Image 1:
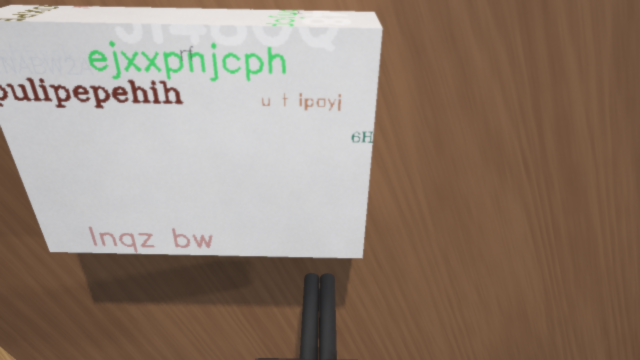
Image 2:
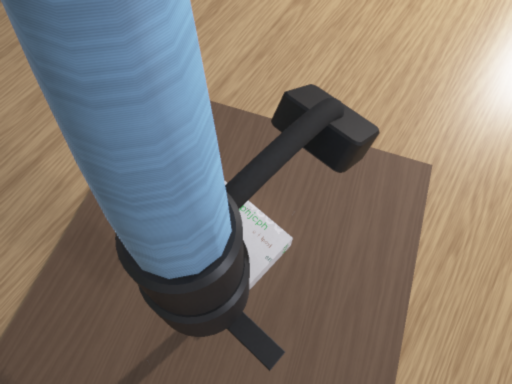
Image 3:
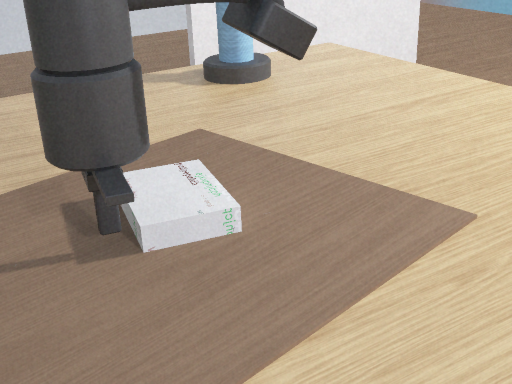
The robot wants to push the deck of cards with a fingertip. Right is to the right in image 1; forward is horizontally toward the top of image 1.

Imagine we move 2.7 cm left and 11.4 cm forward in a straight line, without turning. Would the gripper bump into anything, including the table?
Yes
